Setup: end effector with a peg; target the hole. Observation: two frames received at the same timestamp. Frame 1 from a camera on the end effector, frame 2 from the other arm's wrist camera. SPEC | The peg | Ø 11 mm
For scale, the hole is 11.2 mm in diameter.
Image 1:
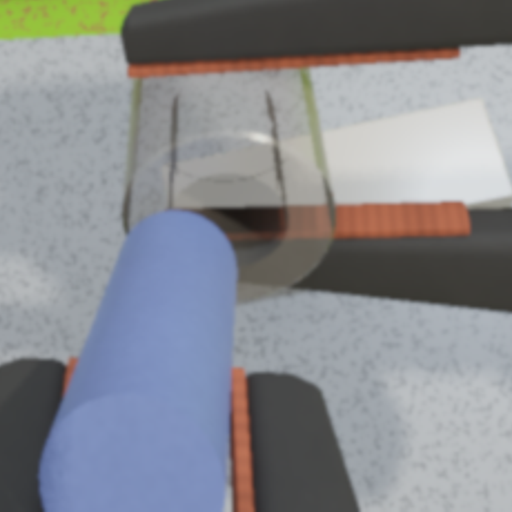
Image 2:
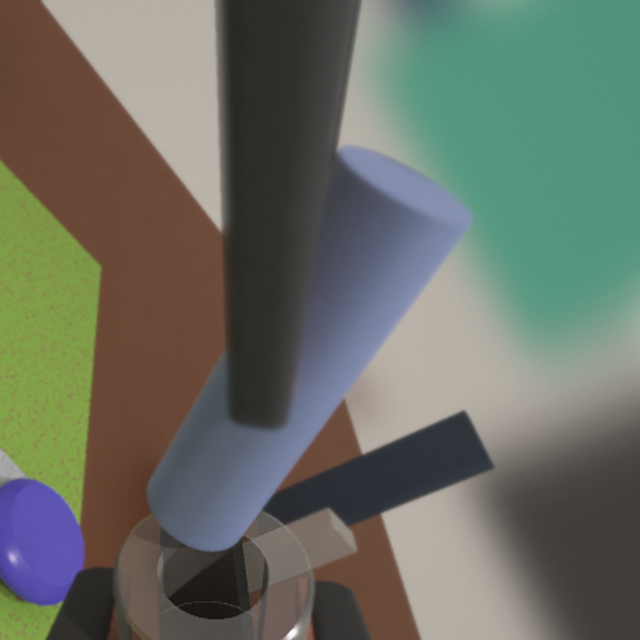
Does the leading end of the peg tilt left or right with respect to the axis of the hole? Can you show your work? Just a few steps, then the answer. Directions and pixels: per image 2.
Leading end at (196,505)
30 mm back along its center line: (347,273)
If it were straight, that would be at (199,242)
The difference has a component of 149.8 px right
At about 12.64 px/mm, that's 149.8 / 12.64 = 11.9 mm
Its back end leans asin(11.9 / 30) = 23° that way, so its leading end points left
=> left

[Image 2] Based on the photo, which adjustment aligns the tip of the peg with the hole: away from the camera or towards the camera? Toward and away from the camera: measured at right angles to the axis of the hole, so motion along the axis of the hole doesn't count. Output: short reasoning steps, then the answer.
Image 2: leading end at (196,505), hole at (212,570)
Image 1: leading end at (177,268), hole at (228,221)
Let g be the gap along the axis, d the offset away from image 2's camera, and s the offset to the right in image 2
s ≈ -1.8 mm
In image 2 it looks 6.3 mm out along the axis: 0.61 g + 0.79 d + 0.02 s = 6.3
In image 1 it looks -4.9 mm across the axis (right is positive): -0.99 d - 0.11 s = -4.9
Solving: g = 3.7 mm, d = 5.1 mm
=> towards

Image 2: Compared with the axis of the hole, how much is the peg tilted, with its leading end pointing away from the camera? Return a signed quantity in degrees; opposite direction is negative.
0
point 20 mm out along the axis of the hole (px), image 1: (236,389)
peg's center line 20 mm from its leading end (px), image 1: (158,357)
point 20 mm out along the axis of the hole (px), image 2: (218,417)
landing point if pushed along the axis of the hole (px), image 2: (196,529)
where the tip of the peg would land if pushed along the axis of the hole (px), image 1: (177,242)

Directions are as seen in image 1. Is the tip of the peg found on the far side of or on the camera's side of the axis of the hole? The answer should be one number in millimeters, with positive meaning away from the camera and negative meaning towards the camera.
+2.6

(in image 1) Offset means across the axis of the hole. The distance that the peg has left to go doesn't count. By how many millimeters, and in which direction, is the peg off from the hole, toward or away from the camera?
2.6 mm away from the camera
